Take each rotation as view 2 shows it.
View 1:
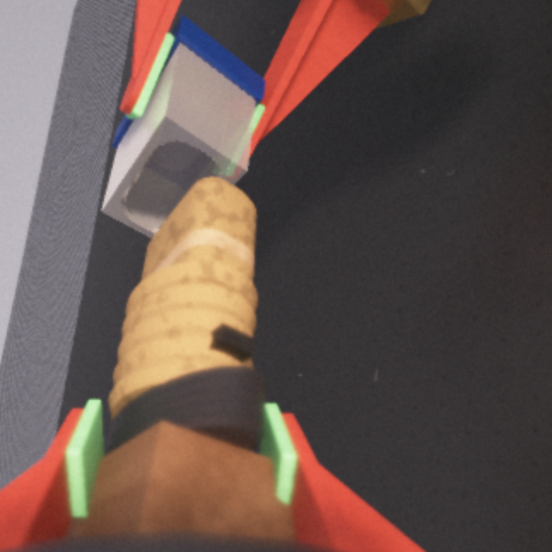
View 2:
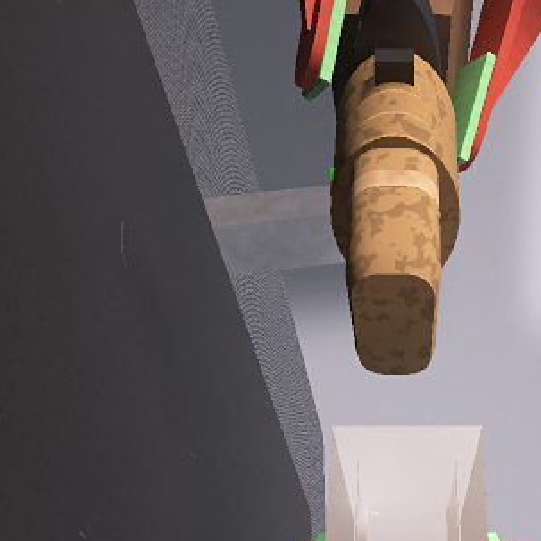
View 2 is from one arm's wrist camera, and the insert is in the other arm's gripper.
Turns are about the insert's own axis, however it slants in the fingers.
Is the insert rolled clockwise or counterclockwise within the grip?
counterclockwise
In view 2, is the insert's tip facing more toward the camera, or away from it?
toward
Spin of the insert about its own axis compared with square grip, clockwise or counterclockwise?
counterclockwise
